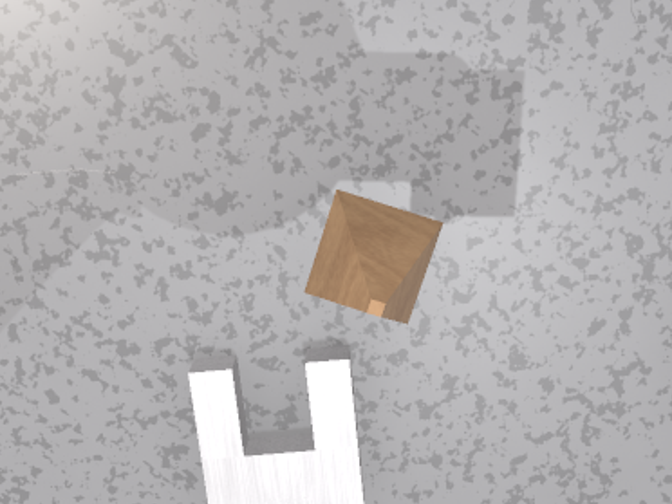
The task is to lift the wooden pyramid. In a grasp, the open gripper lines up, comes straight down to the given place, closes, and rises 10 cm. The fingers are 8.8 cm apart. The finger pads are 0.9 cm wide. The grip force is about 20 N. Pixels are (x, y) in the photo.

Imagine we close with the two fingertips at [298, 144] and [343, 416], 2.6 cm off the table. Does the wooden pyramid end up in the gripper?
No
